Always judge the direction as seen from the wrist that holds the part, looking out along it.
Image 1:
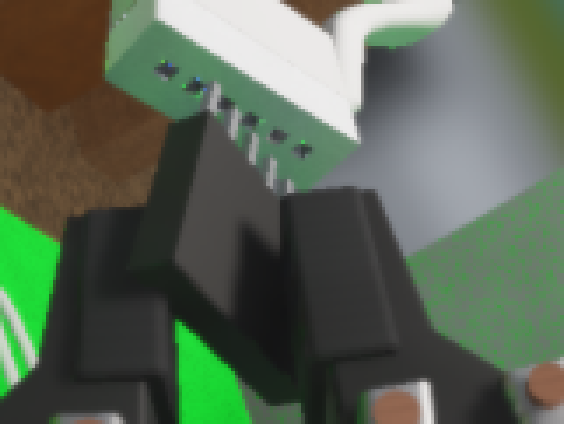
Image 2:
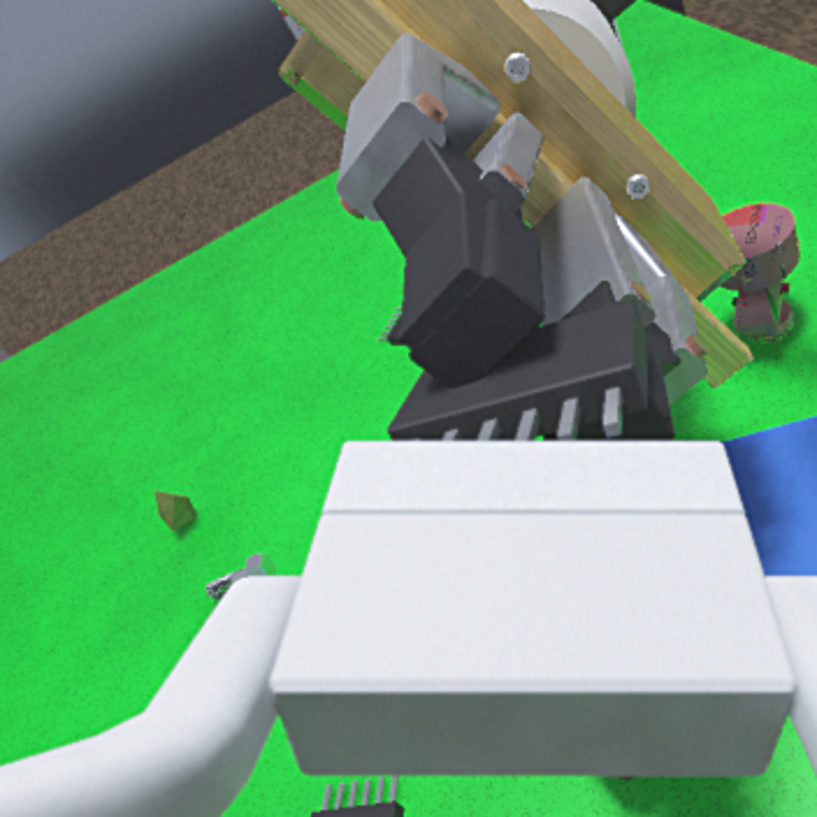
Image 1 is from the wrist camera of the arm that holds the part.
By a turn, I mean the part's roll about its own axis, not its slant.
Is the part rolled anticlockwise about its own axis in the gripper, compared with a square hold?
Yes
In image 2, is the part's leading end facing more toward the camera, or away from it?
Toward
